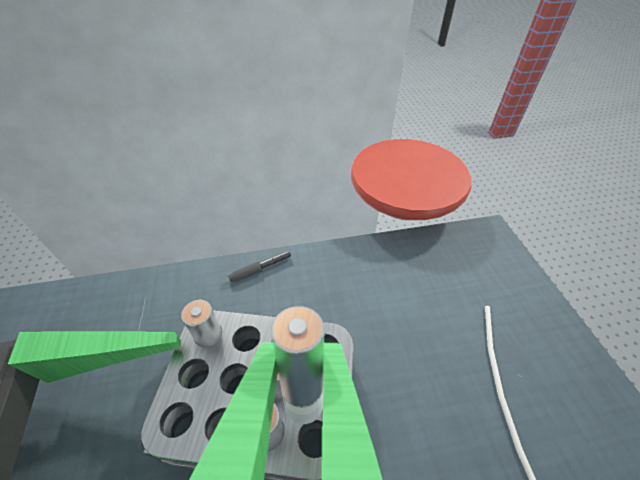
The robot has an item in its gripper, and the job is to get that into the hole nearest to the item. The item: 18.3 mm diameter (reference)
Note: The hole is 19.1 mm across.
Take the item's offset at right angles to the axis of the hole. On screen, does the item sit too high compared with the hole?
Yes

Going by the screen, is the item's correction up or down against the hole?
The correction is down on the screen.

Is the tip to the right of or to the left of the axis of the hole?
left

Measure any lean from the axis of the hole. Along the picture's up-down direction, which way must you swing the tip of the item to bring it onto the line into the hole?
Upward

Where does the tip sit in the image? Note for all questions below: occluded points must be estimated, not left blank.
x=303, y=403

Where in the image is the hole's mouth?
x=314, y=438

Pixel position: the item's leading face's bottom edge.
x=303, y=424

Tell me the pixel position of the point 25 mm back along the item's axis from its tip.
x=301, y=379

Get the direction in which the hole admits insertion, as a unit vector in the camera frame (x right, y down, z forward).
[0.01, 0.67, 0.74]

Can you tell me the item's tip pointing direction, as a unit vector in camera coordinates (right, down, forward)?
[0.00, 0.73, 0.69]

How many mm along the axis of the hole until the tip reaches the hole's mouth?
Unclear from nearly end-on: probably 36 to 59 mm. A look from the side would help.

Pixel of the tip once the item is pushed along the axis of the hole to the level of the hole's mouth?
x=307, y=427
